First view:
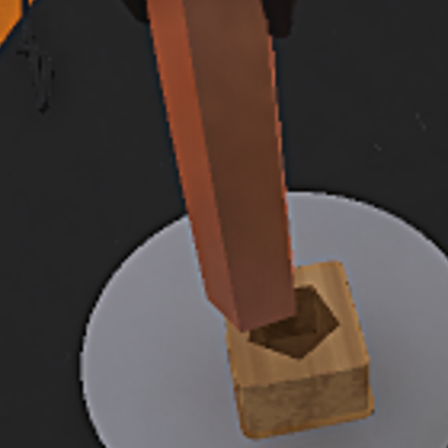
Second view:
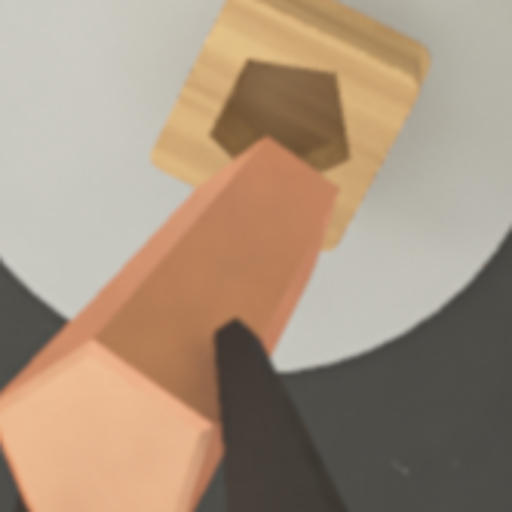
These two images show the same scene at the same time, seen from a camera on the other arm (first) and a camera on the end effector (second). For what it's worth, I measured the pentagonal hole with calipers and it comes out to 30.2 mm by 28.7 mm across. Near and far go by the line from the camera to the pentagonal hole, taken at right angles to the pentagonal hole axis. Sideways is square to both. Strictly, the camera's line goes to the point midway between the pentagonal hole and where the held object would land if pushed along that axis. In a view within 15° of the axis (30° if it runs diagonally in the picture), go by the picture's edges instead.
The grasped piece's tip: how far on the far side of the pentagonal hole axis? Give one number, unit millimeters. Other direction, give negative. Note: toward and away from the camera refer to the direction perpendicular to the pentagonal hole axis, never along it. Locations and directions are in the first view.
-5.6
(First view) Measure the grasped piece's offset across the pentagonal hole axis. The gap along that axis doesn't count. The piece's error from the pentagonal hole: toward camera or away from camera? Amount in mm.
Toward camera, 5.6 mm.
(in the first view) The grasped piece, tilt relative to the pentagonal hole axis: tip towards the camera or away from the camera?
Towards
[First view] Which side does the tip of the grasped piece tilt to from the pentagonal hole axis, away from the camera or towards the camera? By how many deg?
4 degrees towards
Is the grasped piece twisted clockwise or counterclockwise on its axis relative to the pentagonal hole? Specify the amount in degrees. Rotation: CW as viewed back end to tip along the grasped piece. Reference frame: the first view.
26 degrees clockwise
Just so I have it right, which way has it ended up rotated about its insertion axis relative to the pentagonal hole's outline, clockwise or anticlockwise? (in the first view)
Clockwise
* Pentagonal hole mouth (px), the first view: (291, 320)
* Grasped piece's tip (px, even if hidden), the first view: (256, 298)
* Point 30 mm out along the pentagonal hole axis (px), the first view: (284, 261)
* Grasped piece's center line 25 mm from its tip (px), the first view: (246, 238)
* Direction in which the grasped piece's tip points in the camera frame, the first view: [-0.01, 0.66, 0.75]
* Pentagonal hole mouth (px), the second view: (282, 125)
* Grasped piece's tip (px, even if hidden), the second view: (270, 208)
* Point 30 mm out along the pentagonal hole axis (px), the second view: (264, 163)
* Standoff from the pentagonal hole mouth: 21.5 mm
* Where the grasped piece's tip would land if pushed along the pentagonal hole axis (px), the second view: (283, 177)
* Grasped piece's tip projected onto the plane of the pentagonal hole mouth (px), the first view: (263, 339)
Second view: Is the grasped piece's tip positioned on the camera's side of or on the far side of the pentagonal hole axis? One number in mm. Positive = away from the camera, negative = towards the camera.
+10.5
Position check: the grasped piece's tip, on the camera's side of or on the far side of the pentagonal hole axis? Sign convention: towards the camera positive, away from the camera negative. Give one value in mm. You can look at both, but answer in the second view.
-10.5
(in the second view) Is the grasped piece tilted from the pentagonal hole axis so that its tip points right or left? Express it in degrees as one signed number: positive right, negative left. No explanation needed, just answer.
+4
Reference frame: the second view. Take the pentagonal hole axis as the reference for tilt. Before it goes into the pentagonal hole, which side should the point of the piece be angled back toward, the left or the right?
It should be angled back toward the left.
